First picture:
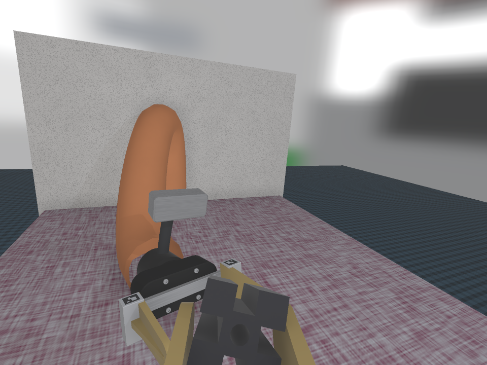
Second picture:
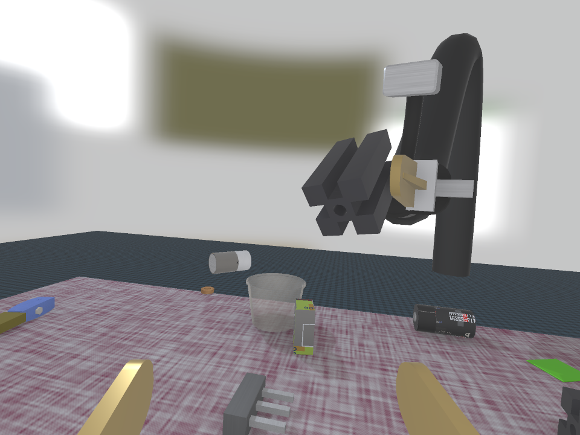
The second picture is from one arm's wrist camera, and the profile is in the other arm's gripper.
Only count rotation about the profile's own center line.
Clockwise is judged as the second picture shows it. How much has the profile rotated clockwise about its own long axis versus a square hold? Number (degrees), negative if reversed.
-11

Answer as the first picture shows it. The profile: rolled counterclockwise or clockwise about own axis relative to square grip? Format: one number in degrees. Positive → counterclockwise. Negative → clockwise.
-11

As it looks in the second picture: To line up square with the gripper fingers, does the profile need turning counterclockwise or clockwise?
clockwise

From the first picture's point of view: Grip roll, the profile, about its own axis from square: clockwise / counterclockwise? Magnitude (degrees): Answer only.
clockwise, 11 degrees

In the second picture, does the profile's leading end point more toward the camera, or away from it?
toward
